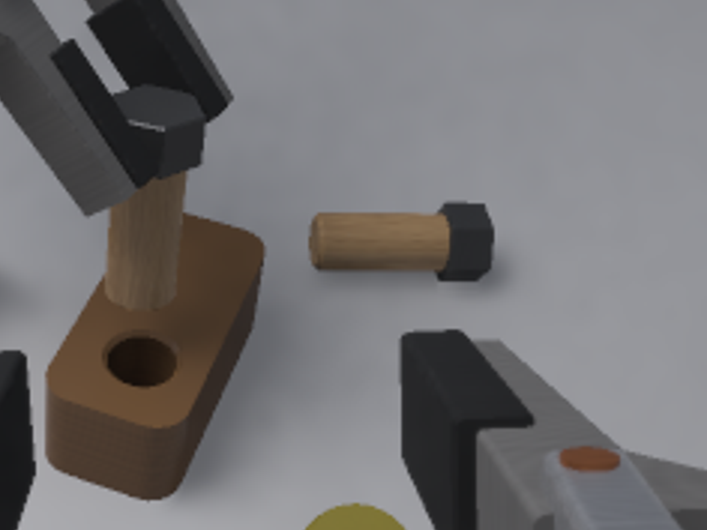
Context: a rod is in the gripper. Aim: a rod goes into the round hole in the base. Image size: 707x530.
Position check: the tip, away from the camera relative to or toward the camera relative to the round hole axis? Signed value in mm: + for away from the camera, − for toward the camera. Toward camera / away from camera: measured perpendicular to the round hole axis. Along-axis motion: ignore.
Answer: 4.7

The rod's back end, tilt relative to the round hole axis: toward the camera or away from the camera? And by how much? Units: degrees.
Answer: away, 10 degrees

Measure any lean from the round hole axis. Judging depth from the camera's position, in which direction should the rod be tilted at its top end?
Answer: Toward the camera's position

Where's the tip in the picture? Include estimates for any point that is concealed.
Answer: (139, 295)

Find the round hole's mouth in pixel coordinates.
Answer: (142, 357)

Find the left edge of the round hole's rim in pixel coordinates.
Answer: (107, 354)

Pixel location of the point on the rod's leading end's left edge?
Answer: (109, 292)

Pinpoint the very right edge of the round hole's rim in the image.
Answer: (177, 360)

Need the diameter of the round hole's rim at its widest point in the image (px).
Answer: 70 px

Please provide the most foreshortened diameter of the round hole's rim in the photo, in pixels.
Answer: 50 px

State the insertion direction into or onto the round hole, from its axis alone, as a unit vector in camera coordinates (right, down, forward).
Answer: [-0.03, 0.73, 0.69]

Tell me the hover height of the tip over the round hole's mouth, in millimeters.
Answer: 15.6 mm

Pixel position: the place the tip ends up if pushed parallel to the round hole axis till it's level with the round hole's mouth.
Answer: (135, 343)

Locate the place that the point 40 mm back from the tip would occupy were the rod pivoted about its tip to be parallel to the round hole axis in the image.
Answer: (150, 153)

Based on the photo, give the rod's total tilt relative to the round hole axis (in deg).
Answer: 10 degrees
